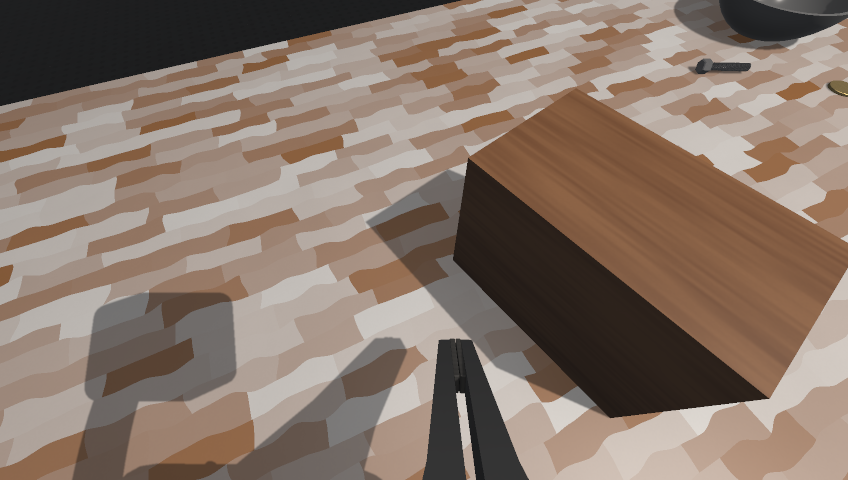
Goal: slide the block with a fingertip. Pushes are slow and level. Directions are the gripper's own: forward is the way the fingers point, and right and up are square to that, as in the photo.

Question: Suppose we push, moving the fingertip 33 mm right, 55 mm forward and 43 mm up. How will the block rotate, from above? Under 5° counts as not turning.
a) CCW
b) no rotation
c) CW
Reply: c

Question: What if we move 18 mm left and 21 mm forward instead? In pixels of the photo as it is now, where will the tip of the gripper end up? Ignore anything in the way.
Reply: (406, 312)

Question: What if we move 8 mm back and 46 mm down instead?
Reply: (452, 463)

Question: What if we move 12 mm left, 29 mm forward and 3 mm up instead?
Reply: (421, 295)

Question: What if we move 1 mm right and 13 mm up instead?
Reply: (458, 315)

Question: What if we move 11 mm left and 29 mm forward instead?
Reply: (423, 301)

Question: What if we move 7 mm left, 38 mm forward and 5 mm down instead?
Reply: (431, 301)

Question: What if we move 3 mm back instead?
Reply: (455, 353)

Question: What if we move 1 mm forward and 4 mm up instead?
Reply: (454, 334)
